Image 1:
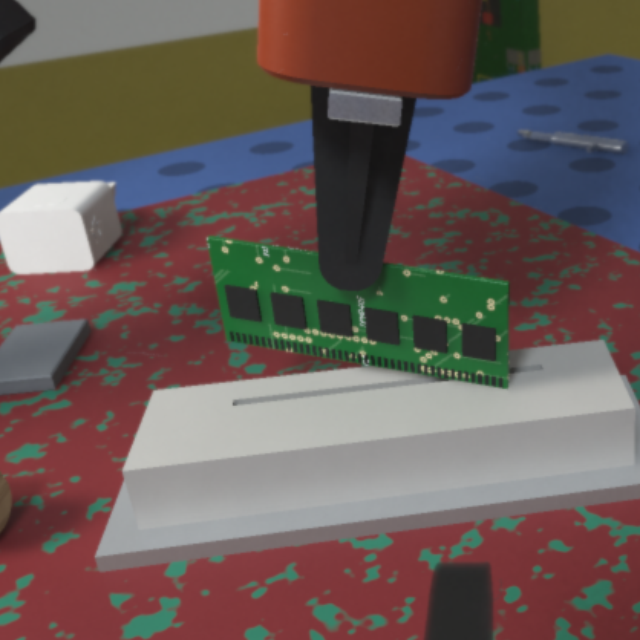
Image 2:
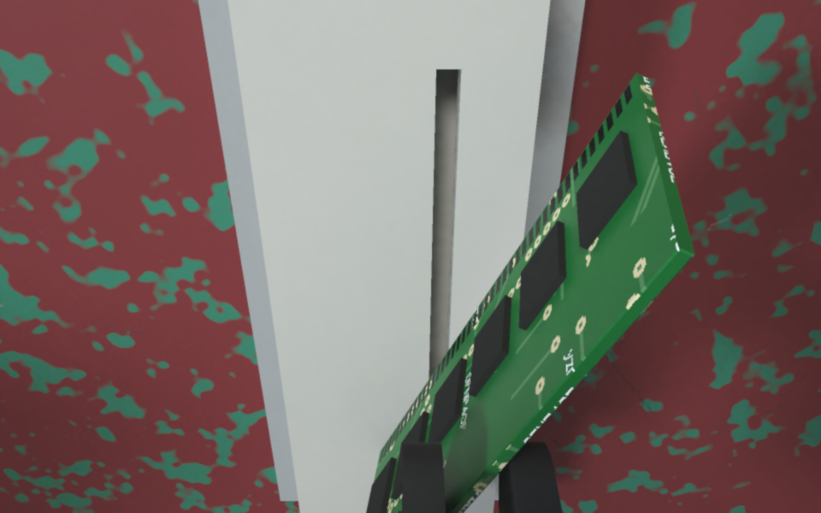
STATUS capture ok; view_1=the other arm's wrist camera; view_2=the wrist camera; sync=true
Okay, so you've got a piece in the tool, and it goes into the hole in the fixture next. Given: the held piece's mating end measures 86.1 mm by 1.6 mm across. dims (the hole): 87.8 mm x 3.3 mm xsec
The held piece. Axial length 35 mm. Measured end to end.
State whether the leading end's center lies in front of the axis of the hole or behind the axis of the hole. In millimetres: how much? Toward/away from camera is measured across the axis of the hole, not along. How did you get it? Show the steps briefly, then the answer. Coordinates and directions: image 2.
Image 2: leading end at (483, 306), hole at (440, 322)
Image 1: leading end at (364, 363), hole at (390, 384)
Let g be the gap along the axis, d the offset away from image 2's camera, and s the offset to the right in image 2
s ≈ 7.2 mm
In image 2 it looks -2.1 mm out along the axis: 0.65 g + 0.76 d - 0.03 s = -2.1
In image 1 it looks -6.7 mm across the axis (right is positive): 1.0 d - 0.07 s = -6.7
Solving: g = 4.3 mm, d = -6.2 mm
So: 6.2 mm in front
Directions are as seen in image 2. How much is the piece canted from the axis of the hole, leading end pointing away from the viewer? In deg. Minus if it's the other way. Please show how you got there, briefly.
If it were straight, the piece would be seen about 40° from end-on
It's seen about 42° from end-on
Its back end leans 42 - 40 = 2° away from the viewer, so its leading end points toward the viewer
So: -2
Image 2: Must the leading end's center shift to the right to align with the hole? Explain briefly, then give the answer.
Leading end at (483, 306), hole at (440, 322)
Gap along the axis ≈ 4.4 mm
Pushed straight in, it lands at (481, 289)
Its miss has a component of 43.9 px to the right
Scale that way ≈ 6.11 px/mm
Offset = 43.9 / 6.11 = 7.2 mm
So: No
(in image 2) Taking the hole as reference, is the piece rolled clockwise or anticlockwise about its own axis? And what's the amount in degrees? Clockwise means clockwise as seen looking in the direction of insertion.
23 degrees clockwise
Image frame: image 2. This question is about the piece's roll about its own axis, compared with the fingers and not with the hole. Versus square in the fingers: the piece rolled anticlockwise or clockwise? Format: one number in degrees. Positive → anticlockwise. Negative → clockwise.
-23
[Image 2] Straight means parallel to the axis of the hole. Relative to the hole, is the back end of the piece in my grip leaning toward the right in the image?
No
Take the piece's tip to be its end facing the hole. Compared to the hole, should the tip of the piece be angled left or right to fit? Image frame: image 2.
Left.
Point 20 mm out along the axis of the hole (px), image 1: (382, 322)
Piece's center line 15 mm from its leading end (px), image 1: (360, 320)
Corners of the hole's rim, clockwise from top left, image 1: (235, 399), (539, 364), (541, 370), (233, 405)
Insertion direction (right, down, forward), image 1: [0.04, 0.89, 0.45]
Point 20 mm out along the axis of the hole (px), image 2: (445, 413)
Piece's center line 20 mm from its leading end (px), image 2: (474, 405)
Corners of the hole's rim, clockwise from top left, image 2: (436, 72), (461, 72), (442, 486), (426, 486)
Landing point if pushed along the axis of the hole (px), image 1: (366, 376)
